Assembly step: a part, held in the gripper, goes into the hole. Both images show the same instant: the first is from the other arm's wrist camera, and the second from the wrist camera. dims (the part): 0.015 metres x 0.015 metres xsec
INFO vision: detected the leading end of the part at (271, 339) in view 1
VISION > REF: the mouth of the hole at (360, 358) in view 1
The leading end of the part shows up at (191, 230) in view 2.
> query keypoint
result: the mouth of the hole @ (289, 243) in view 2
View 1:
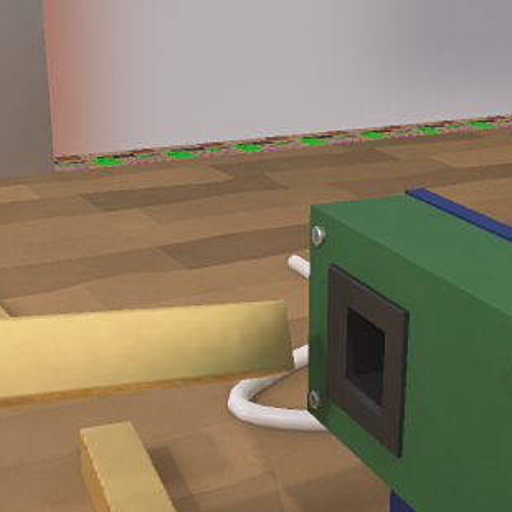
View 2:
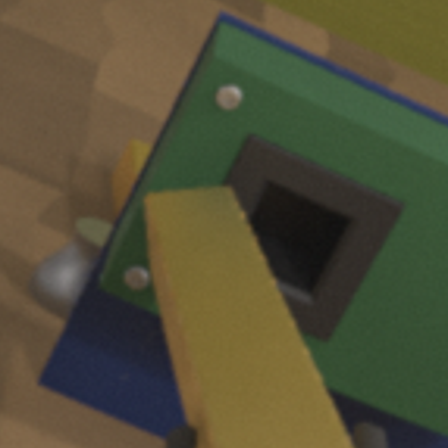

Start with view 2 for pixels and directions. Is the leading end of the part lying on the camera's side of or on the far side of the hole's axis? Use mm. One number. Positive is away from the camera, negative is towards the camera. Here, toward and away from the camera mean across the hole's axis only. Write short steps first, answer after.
View 2: tip at (191, 230), hole at (289, 243)
View 1: tip at (271, 339), hole at (360, 358)
Let g be the gap along the axis, d the offset away from view 2's camera, and s the offset to the right in view 2
s ≈ -17.4 mm
In view 2 it looks -2.0 mm out along the axis: 0.4 g + 0.91 d + 0.08 s = -2.0
In view 1 it looks 18.1 mm out along the axis: 0.89 g + 0.05 d - 0.45 s = 18.1
Solving: g = 11.9 mm, d = -5.9 mm
=> -5.9
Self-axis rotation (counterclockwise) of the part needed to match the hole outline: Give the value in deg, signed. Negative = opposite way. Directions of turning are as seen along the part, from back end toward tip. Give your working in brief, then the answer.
Across its tip, its midline runs from (147, 235) to (234, 226)
Matched to the hole, that would run from (151, 214) to (230, 246)
So it's rolled about 29° counterclockwise
=> -29
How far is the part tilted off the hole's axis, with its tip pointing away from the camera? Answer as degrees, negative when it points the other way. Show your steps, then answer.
If it were straight, the part would be seen about 24° from end-on
It's seen about 20° from end-on
Its back end leans 24 - 20 = 4° towards the camera, so its tip points away from the camera
=> 4
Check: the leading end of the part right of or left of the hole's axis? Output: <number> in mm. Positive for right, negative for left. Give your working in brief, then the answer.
Tip at (191, 230), hole at (289, 243)
Gap along the axis ≈ 11.8 mm
Pushed straight in, it lands at (195, 205)
Its miss has a component of 96.8 px left
Scale that way ≈ 5.57 px/mm
Offset = 96.8 / 5.57 = 17.4 mm
=> -17.4
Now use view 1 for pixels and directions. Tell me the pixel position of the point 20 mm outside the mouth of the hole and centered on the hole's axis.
(271, 375)
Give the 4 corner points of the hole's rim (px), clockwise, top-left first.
(342, 307), (382, 335), (379, 411), (340, 379)
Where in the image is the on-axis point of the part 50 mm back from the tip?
(45, 359)
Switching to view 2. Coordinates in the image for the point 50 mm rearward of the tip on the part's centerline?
(231, 347)
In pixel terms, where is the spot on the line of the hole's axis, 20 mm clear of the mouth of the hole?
(289, 290)
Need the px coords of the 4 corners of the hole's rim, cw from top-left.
(268, 186), (351, 223), (310, 297), (227, 261)
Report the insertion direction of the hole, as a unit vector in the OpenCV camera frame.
[0.01, -0.22, 0.98]
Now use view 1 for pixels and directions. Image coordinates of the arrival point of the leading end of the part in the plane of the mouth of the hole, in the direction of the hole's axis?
(320, 330)
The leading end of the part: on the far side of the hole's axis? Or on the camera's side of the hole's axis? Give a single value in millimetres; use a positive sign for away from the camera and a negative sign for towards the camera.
16.8
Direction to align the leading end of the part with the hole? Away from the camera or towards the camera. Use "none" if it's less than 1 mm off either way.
towards
